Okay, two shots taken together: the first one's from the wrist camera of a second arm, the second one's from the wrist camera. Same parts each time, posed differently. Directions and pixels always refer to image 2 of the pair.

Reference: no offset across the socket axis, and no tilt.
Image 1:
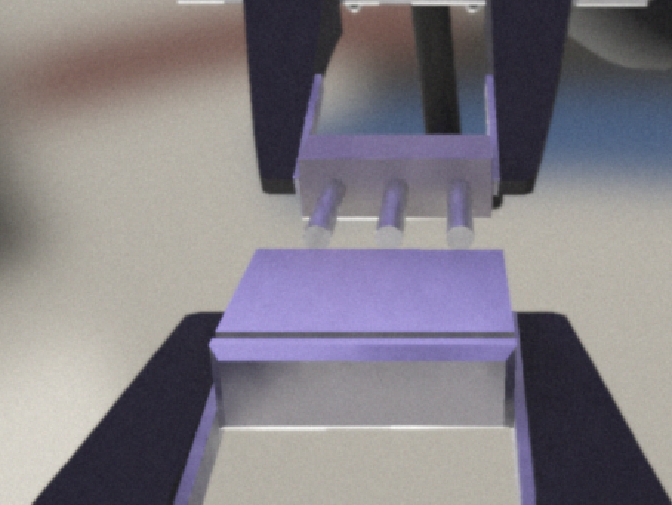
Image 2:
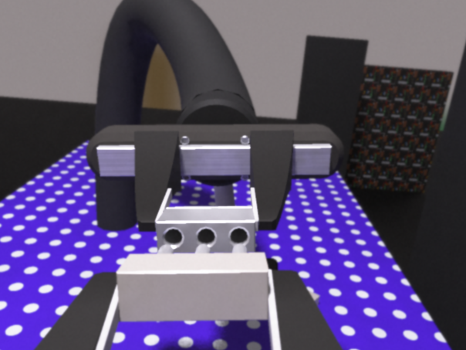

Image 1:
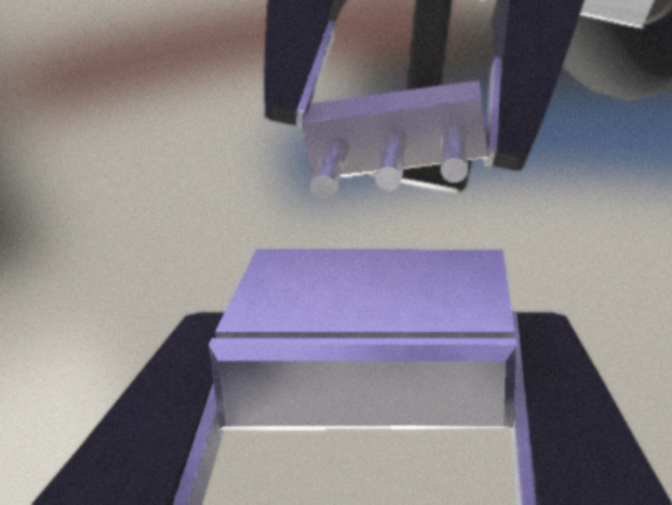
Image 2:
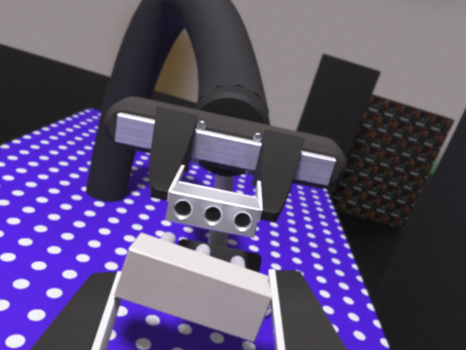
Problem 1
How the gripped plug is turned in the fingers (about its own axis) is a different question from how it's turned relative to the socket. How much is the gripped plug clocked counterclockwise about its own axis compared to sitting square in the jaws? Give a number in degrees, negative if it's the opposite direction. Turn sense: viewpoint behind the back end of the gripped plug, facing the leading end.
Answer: -20
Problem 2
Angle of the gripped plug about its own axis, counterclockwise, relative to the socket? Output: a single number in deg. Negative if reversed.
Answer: -8
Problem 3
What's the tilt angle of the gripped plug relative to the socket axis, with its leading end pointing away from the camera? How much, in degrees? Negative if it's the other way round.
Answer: 0
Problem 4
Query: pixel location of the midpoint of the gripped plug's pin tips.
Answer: x=203, y=251

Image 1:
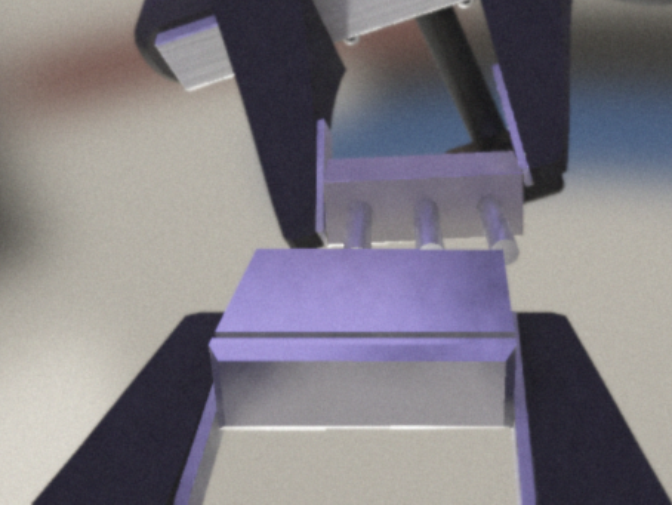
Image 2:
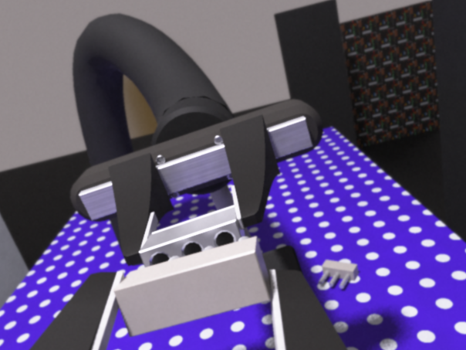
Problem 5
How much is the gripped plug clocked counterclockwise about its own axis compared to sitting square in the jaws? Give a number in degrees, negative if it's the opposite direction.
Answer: 17
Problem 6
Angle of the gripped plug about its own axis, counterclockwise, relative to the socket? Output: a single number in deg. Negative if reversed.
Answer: -1
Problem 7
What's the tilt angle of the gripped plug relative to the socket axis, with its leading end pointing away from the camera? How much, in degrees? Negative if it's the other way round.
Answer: 1
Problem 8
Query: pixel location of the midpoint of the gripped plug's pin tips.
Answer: x=210, y=253

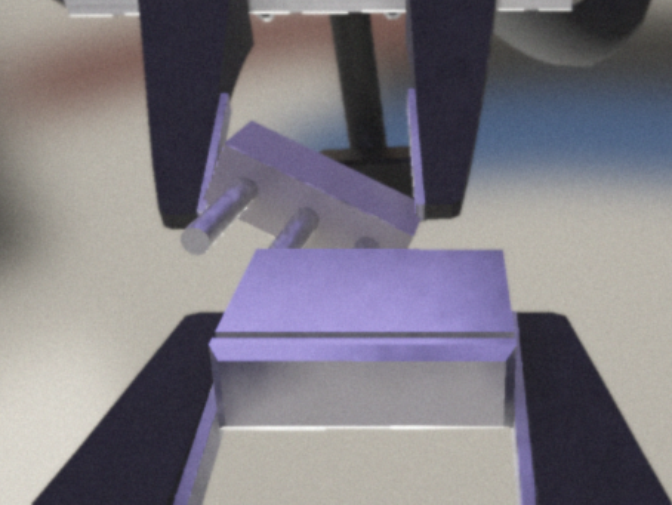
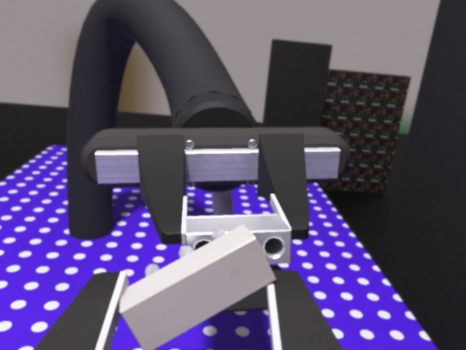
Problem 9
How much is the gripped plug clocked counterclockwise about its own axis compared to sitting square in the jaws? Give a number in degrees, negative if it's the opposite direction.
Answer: 25
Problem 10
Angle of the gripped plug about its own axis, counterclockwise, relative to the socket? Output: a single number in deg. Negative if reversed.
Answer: 25
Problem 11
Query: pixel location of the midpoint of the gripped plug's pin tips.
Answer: x=186, y=252

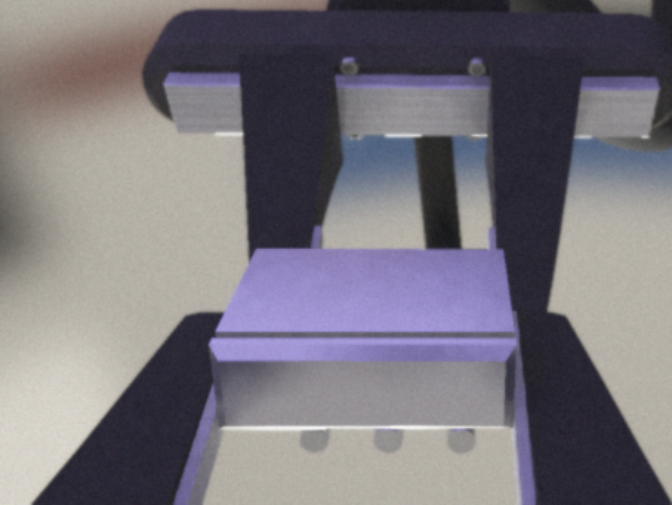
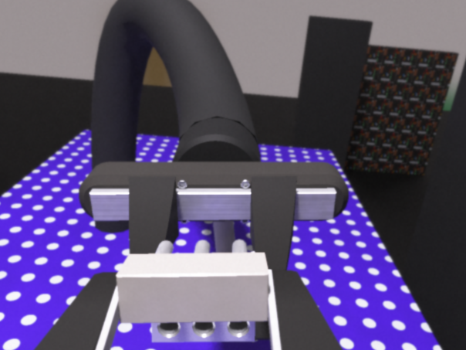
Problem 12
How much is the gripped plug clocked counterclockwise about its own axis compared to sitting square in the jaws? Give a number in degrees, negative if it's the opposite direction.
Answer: 0
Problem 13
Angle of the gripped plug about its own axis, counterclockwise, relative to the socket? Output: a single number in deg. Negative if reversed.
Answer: 0
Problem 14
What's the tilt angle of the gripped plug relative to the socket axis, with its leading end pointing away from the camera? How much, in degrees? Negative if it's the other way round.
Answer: 0
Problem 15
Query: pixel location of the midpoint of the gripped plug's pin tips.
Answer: x=202, y=246

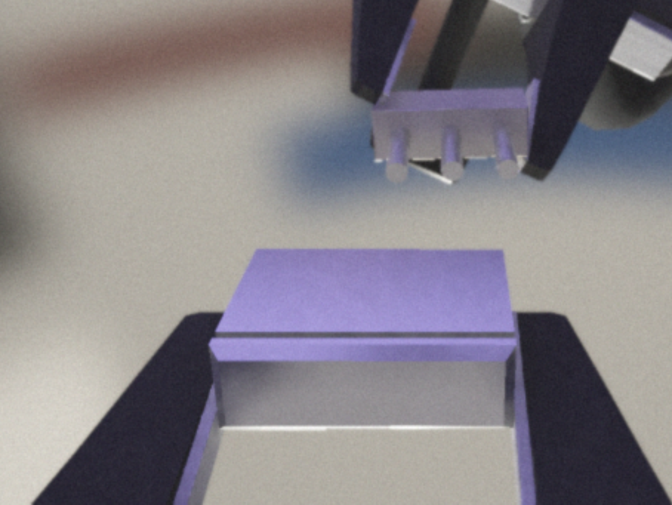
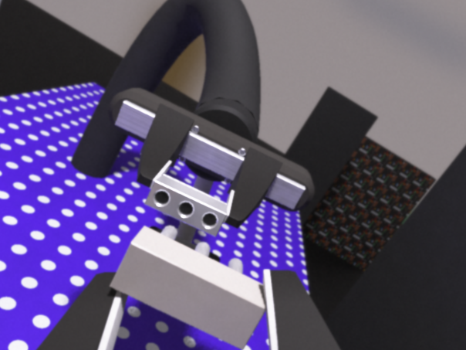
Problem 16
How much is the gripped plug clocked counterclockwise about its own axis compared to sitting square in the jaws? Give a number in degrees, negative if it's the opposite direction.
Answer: -28
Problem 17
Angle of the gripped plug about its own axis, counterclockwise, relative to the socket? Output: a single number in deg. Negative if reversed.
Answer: -2
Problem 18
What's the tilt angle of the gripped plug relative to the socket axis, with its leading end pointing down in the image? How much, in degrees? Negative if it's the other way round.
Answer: -3
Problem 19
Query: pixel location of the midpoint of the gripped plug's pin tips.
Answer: x=202, y=248
